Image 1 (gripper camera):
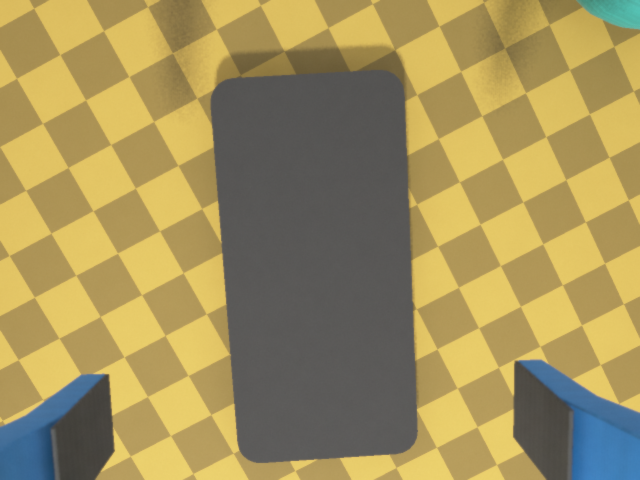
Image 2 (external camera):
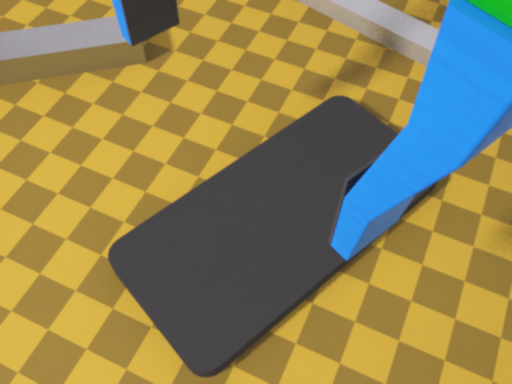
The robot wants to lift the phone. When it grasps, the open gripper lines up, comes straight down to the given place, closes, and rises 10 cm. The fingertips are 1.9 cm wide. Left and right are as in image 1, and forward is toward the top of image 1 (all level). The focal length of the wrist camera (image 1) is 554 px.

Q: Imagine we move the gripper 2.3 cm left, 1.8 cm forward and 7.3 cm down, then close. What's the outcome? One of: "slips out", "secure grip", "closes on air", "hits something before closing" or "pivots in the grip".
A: hits something before closing

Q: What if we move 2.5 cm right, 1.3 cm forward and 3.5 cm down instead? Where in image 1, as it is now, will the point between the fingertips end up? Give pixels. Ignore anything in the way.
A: (397, 314)

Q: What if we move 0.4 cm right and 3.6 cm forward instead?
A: (333, 255)

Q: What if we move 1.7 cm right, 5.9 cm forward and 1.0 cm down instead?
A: (382, 154)

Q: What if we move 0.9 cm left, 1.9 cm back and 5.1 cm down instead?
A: (284, 395)

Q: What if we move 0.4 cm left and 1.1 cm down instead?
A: (299, 388)
